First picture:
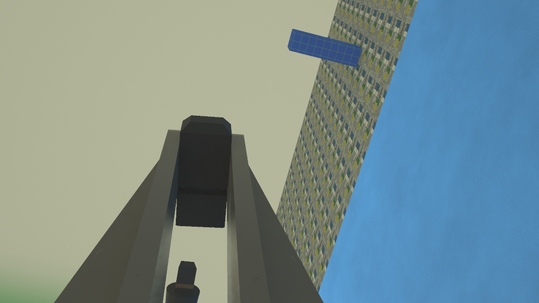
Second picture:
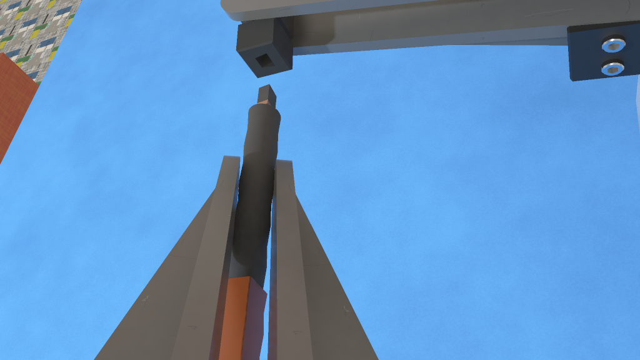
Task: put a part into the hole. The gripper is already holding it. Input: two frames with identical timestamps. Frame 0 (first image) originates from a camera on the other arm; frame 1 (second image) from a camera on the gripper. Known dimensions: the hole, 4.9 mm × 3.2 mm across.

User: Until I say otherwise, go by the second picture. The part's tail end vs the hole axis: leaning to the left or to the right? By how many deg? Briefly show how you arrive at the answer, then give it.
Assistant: Leading end at (267, 91)
50 mm back along its center line: (243, 304)
If it were straight, that would be at (256, 313)
The difference has a component of 13.4 px to the left
At about 5.63 px/mm, that's 13.4 / 5.63 = 2.4 mm
Its tail end leans asin(2.4 / 50) = 3° that way, so its leading end points to the right
Answer: Left, 3°

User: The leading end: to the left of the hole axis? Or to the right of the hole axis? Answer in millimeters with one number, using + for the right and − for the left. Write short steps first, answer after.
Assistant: Leading end at (267, 91), hole at (264, 61)
Gap along the axis ≈ 10.8 mm
Pushed straight in, it lands at (269, 52)
Its miss has a component of 4.2 px to the right
Scale that way ≈ 4.35 px/mm
Offset = 4.2 / 4.35 = 1.0 mm
Answer: 1.0

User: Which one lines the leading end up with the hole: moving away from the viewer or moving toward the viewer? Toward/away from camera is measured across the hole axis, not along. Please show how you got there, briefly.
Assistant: The second picture: leading end at (267, 91), hole at (264, 61)
The first picture: leading end at (187, 264), hole at (200, 218)
Let g be the gap along the axis, d the offset away from the second picture's camera, and s the offset to the right in the second picture
s ≈ 1.0 mm
In the second picture it looks 6.4 mm out along the axis: 0.77 g + 0.63 d = 6.4
In the first picture it looks 10.8 mm out along the axis: 0.9 g - 0.2 d + 0.39 s = 10.8
Solving: g = 10.9 mm, d = -3.1 mm
Answer: Away

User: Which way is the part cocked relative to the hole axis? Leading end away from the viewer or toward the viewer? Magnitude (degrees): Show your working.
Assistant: If it were straight, the part would be seen about 53° from end-on
It's seen about 48° from end-on
Its tail end leans 53 - 48 = 5° toward the viewer, so its leading end points away from the viewer
Answer: Away, 5°
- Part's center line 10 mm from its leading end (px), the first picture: (181, 300)
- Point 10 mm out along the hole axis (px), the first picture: (198, 256)
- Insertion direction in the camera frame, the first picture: [0.10, -0.95, -0.31]
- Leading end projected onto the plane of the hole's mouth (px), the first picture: (190, 222)

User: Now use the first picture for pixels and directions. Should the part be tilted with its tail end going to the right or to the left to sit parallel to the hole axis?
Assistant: Right
